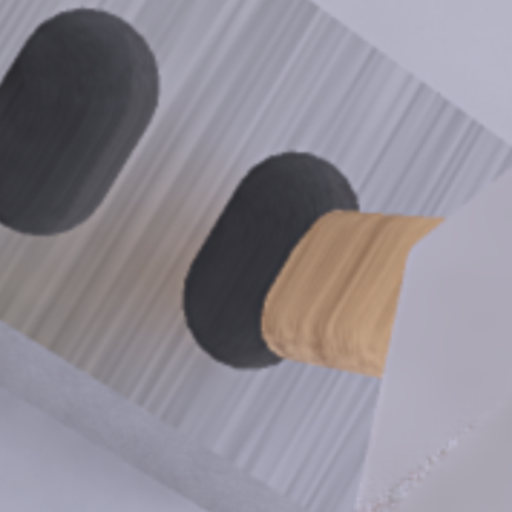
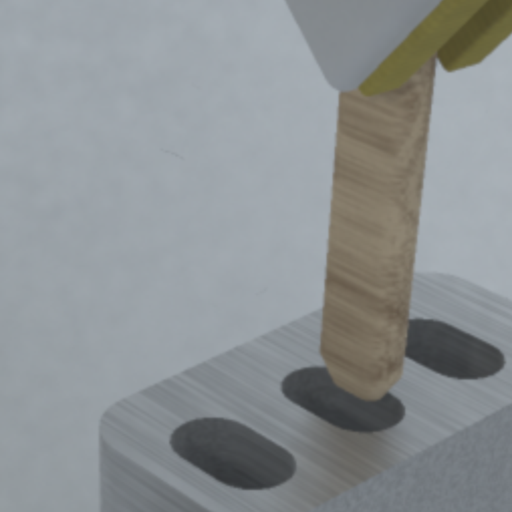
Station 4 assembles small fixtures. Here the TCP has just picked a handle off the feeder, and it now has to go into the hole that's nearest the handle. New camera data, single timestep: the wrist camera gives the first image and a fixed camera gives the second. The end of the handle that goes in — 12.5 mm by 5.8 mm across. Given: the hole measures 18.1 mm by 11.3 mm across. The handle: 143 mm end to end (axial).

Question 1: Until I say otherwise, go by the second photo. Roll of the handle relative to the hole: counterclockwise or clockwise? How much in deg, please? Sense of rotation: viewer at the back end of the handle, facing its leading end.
0 degrees

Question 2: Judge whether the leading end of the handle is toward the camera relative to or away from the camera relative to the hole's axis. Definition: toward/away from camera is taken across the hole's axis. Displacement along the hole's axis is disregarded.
Away

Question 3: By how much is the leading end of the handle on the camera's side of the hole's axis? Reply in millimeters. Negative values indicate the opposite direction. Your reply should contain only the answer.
-1.5

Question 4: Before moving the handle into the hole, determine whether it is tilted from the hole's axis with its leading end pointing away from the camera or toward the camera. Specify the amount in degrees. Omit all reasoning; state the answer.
0 degrees

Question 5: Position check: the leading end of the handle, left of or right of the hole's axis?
Right

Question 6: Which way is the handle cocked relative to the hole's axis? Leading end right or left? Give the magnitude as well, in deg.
0 degrees
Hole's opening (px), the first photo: (273, 260)
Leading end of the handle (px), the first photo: (298, 282)
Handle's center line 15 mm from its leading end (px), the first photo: (377, 293)
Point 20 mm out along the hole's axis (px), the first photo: (378, 272)
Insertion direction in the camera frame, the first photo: [-0.48, -0.07, 0.87]
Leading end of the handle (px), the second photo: (358, 387)
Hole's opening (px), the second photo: (342, 398)
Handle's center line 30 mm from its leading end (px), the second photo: (377, 180)
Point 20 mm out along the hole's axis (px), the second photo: (353, 263)
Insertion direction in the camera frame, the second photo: [0.04, 0.82, 0.58]
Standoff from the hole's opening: 0.9 mm
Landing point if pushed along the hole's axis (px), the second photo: (357, 393)
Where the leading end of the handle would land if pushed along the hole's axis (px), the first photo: (294, 282)
